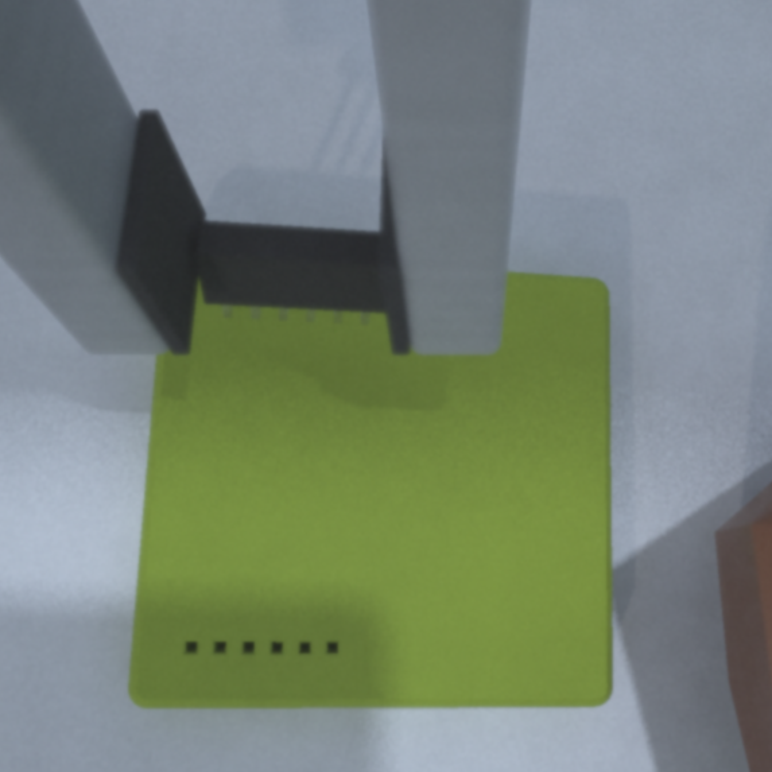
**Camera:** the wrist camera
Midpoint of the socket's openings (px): [262, 647]
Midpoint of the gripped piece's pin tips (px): [297, 317]
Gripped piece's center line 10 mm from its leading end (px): [297, 281]
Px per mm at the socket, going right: 8.1
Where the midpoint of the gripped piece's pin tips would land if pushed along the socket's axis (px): [296, 325]
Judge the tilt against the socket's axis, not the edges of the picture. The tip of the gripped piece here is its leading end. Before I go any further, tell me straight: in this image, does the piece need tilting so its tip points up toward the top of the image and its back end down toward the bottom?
Yes
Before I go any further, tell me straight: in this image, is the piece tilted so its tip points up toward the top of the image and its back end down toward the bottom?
No
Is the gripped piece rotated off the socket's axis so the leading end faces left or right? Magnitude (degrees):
0.9° right
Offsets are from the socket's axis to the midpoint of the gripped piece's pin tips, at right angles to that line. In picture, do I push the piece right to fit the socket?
No
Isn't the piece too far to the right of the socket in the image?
Yes
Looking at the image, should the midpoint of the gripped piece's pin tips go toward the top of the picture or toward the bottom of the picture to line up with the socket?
Down
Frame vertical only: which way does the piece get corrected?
Toward the bottom
